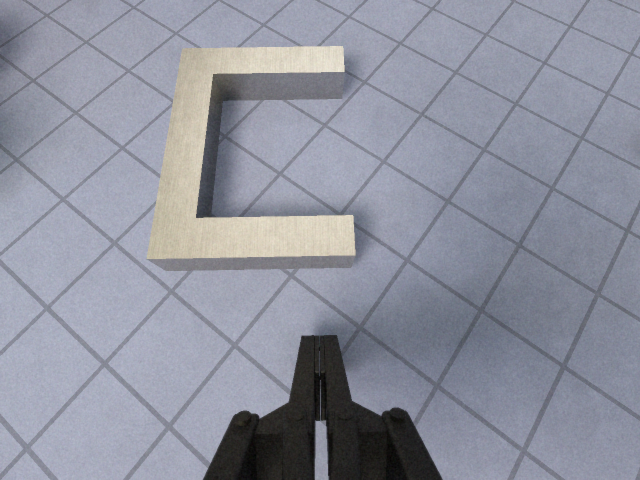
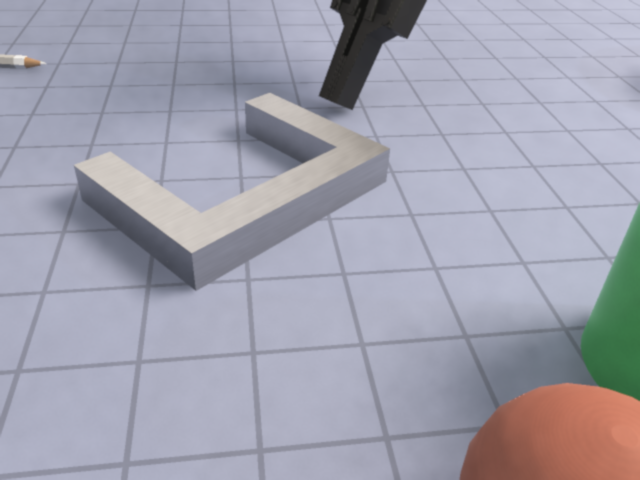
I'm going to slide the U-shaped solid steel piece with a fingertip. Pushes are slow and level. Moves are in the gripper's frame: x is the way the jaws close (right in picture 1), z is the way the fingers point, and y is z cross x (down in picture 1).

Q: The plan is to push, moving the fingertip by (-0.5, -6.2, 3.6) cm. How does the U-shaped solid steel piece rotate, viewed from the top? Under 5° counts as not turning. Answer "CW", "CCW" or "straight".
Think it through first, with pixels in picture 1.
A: The push goes from (319, 355) to (308, 215).
In picture 1, it goes mostly up.
The center of mass is at (239, 150). Projected to the push's height, it's at (240, 154).
The push's line passes right of the center of mass.
Pushing up, right of the center of mass, turns it counterclockwise.
Answer: CCW
